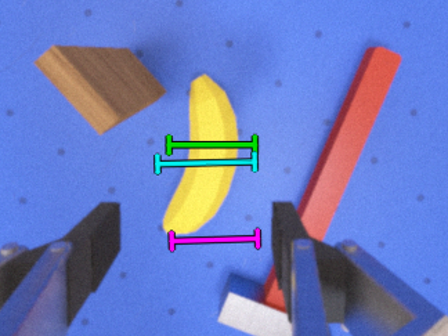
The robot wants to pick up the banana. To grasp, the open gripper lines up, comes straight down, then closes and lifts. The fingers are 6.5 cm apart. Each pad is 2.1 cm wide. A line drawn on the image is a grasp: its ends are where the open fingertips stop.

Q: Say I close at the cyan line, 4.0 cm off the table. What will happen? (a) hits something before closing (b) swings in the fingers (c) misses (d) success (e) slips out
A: c
